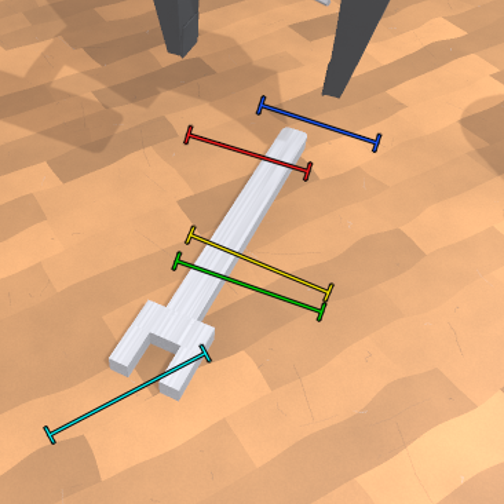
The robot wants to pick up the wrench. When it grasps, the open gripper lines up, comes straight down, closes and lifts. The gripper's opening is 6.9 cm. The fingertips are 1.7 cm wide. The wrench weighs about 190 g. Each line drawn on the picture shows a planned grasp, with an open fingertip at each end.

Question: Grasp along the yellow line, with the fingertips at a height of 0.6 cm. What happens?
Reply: It's held firmly, and lifts cleanly.
